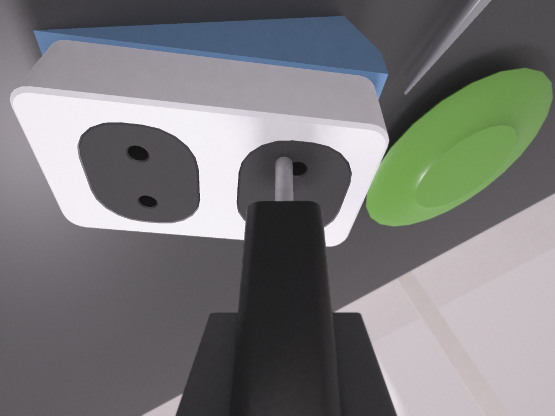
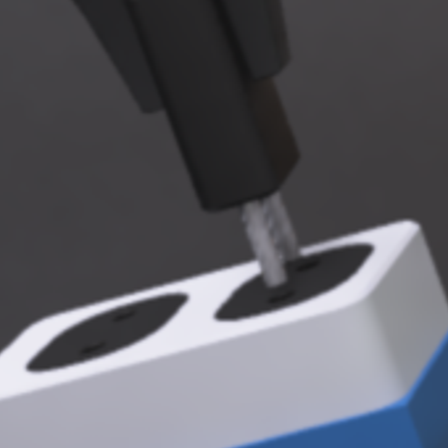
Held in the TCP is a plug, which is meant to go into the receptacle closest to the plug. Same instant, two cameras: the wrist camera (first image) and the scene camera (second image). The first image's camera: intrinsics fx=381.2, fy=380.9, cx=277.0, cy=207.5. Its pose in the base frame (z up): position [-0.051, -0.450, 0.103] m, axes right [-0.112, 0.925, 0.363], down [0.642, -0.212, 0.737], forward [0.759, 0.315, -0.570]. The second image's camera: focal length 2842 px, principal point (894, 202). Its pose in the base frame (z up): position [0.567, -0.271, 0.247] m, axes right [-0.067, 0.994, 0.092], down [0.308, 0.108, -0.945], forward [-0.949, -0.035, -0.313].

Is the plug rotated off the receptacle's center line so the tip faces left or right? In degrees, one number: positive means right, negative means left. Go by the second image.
-1

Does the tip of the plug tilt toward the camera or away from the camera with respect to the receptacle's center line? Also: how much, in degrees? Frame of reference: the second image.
toward, 1 degree

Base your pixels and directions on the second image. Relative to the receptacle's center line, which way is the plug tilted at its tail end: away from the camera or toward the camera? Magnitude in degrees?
away, 1 degree

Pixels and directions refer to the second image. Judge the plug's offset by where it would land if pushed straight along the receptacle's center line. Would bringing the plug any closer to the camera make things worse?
No

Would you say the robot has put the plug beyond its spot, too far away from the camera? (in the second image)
Yes

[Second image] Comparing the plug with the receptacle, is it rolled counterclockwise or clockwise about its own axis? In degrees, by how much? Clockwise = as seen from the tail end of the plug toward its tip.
counterclockwise, 8 degrees

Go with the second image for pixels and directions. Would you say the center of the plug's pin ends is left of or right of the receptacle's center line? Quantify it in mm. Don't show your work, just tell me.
left, 1.2 mm
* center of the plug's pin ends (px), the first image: (284, 187)
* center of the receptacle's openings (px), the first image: (291, 193)
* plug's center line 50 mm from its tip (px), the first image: (285, 373)
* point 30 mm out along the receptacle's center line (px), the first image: (293, 286)
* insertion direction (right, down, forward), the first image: [0.01, -0.76, 0.65]
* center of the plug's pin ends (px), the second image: (285, 272)
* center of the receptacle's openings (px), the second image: (295, 281)
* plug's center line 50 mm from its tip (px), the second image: (201, 43)
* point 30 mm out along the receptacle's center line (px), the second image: (243, 145)
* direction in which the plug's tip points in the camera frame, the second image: [0.28, 0.93, 0.25]
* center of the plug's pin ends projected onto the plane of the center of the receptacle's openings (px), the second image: (287, 278)
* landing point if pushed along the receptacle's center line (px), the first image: (284, 184)
